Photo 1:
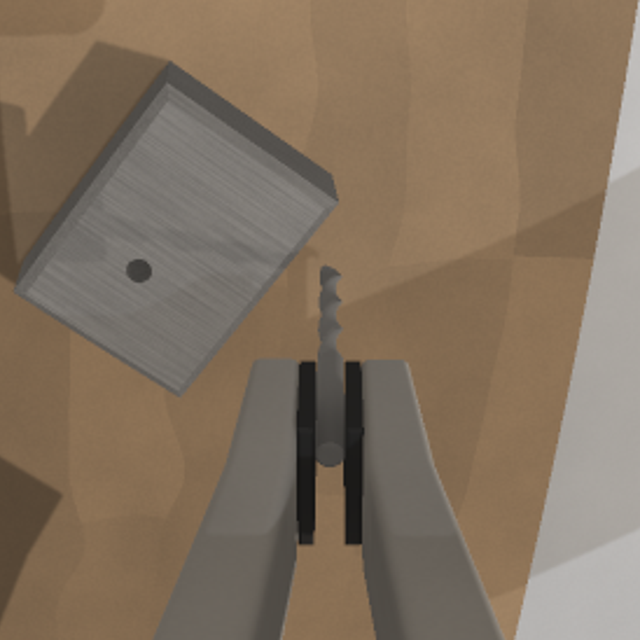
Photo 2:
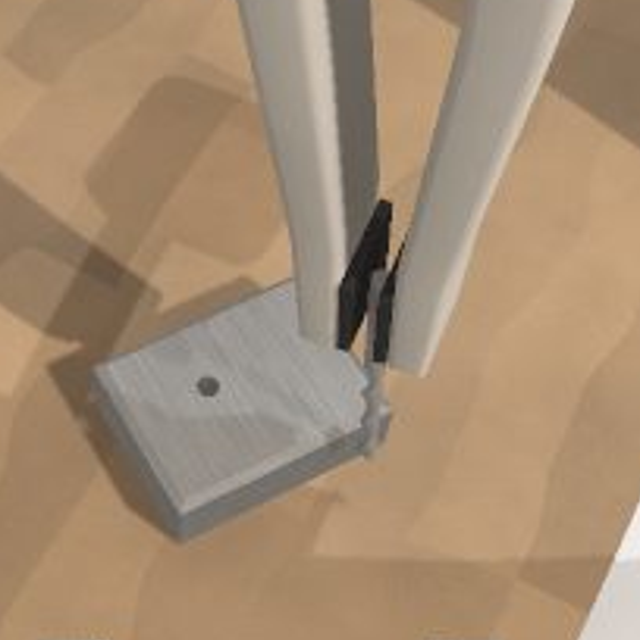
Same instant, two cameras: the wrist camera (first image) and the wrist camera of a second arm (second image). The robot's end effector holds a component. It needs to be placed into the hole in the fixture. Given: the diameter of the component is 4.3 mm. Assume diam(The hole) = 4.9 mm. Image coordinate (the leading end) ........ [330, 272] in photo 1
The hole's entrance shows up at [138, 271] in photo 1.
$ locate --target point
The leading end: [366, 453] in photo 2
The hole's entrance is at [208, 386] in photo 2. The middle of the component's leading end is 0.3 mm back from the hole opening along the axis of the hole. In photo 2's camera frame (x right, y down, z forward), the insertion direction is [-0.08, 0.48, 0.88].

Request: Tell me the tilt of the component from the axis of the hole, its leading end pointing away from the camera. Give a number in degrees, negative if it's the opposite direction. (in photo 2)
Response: -0.9
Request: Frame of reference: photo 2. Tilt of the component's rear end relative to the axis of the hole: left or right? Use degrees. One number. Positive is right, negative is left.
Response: -4.9
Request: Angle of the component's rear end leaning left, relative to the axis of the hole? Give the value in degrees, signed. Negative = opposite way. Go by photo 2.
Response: 4.9
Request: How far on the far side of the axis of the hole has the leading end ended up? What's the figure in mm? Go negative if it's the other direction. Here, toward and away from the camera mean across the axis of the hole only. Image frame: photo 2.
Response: -9
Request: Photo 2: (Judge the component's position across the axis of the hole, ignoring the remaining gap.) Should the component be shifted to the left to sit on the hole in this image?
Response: Yes
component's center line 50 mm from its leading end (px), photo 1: [330, 408]
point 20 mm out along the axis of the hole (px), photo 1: [132, 318]
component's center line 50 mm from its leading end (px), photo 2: [378, 321]
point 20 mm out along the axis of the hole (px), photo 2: [211, 337]
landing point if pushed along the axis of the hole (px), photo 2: [366, 454]
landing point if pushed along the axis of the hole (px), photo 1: [330, 271]
